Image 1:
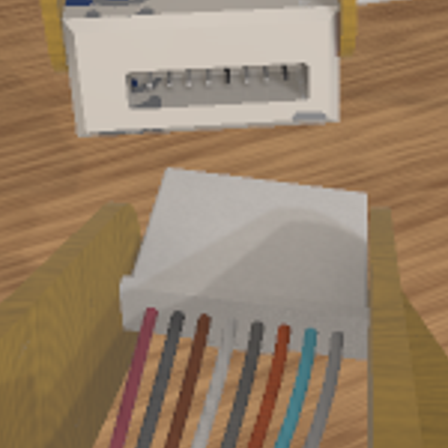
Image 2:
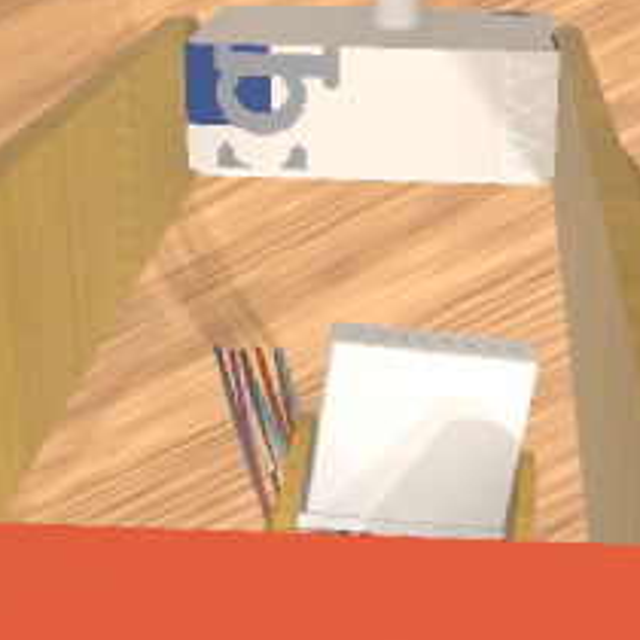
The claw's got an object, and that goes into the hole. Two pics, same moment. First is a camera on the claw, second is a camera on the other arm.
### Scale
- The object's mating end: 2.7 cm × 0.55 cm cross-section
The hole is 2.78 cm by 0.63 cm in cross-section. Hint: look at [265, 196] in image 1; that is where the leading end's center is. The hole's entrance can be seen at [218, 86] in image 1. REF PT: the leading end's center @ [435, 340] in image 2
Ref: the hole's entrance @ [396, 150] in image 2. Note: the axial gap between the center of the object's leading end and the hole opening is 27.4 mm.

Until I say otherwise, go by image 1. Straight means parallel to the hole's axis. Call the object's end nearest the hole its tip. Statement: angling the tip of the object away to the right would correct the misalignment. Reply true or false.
false
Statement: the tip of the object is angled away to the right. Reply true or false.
true
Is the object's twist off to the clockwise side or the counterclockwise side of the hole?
clockwise
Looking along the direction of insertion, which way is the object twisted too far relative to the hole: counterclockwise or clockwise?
clockwise
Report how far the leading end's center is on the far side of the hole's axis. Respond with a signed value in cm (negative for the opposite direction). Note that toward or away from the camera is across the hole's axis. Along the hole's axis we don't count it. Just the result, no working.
+0.4
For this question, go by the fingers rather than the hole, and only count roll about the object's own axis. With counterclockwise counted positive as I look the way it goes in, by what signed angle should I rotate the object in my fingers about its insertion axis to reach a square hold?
7°
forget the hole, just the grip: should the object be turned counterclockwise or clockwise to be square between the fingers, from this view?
counterclockwise
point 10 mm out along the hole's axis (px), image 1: [221, 116]
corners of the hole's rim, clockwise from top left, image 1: [124, 72], [309, 62], [309, 100], [128, 110]
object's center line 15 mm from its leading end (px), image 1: [254, 260]
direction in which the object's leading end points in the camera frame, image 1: [0.06, -0.52, 0.85]
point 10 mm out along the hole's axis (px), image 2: [395, 226]
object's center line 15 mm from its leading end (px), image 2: [417, 440]
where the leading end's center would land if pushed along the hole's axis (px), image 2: [438, 141]
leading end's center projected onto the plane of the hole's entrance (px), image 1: [252, 105]
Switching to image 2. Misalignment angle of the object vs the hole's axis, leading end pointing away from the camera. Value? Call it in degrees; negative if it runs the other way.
-1
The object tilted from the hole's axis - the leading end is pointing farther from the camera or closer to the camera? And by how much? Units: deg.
1° closer
